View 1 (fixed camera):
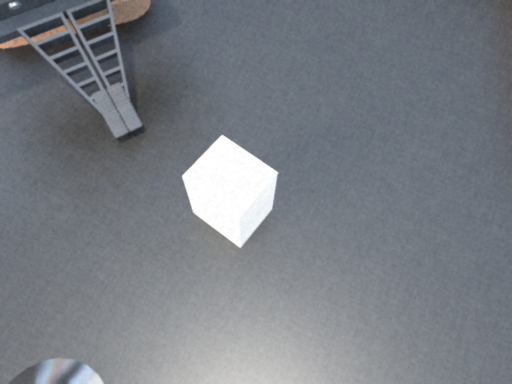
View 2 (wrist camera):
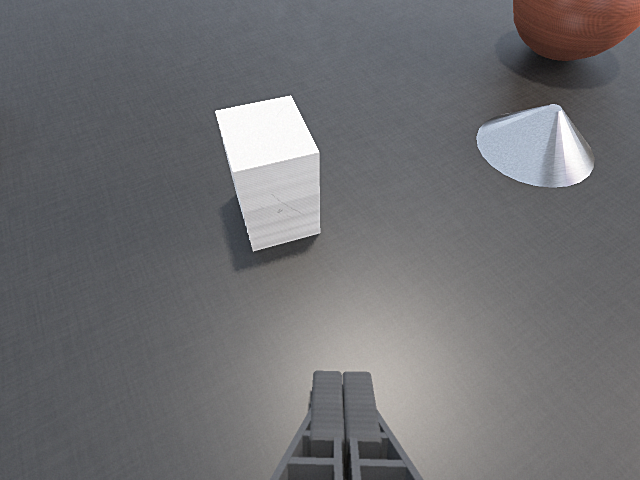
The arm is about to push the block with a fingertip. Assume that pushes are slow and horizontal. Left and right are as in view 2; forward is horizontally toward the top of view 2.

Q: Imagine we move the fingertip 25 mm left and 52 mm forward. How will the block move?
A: It slides, and turns clockwise by about 15° (seen from above).

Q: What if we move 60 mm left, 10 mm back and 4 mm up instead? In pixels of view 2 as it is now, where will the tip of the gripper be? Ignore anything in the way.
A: [99, 424]

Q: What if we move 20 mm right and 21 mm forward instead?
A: [408, 315]
